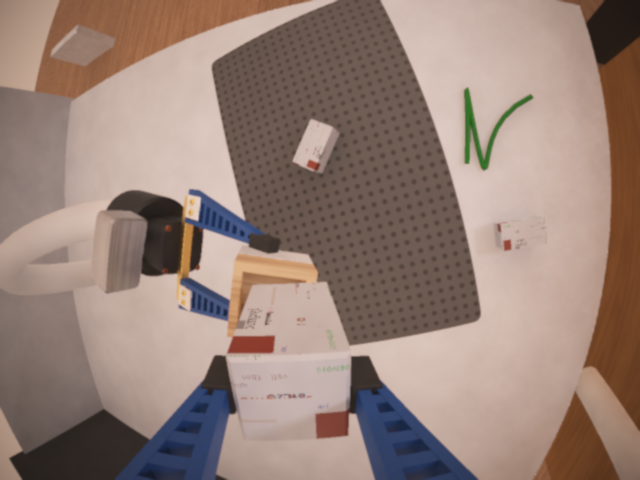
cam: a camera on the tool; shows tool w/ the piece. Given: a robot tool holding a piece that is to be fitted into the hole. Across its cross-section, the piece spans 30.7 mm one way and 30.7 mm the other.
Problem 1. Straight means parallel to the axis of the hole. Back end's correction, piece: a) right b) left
a

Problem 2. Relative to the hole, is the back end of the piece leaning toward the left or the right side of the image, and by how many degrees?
Toward the left side, 4 degrees

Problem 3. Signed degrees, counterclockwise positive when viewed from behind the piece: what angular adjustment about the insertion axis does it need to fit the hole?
-12

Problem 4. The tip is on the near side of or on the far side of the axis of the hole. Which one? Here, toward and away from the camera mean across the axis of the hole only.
Near side

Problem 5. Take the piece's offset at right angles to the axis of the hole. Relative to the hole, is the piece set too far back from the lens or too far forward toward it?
Too far forward toward the lens, 4.9 mm.

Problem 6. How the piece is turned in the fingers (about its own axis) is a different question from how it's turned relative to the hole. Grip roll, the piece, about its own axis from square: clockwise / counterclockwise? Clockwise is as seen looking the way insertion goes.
Counterclockwise
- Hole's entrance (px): x=270, y=306
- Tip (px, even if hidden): x=291, y=316
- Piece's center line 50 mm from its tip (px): x=291, y=386
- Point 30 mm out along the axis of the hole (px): x=271, y=333
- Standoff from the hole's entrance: 24.9 mm
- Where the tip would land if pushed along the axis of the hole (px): x=288, y=296
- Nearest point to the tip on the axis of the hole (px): x=270, y=327
